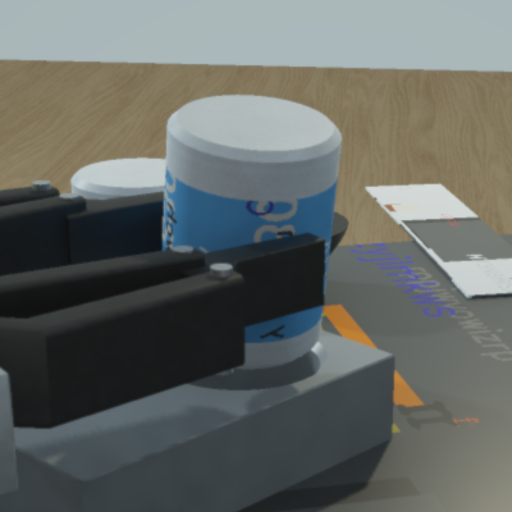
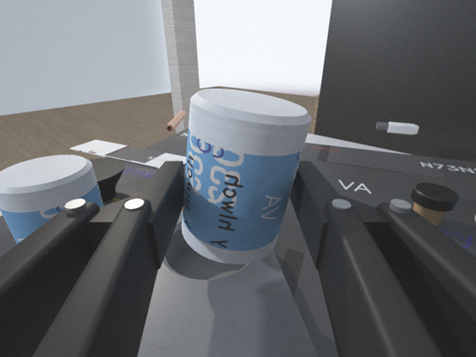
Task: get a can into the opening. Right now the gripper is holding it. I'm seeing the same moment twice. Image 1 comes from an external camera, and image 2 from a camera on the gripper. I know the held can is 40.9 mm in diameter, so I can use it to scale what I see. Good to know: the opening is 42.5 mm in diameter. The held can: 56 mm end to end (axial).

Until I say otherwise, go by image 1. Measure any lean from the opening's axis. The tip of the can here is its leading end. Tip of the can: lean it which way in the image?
Right
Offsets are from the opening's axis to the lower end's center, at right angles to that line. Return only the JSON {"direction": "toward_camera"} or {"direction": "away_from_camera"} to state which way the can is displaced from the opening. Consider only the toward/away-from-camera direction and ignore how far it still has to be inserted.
{"direction": "toward_camera"}
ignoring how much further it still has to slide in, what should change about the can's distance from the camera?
make it farther
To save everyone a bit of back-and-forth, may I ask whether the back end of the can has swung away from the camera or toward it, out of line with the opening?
Toward
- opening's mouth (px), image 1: (241, 355)
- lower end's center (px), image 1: (239, 332)
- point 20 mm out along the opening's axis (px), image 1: (240, 284)
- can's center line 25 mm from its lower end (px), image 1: (246, 243)
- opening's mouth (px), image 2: (209, 241)
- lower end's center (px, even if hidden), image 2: (229, 231)
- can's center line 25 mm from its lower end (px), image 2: (238, 181)
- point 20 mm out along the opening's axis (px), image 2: (207, 206)
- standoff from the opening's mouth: 1.12 cm
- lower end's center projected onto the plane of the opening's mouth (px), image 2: (229, 251)
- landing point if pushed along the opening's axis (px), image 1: (240, 373)
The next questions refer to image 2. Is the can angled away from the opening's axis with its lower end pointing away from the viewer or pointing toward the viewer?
away
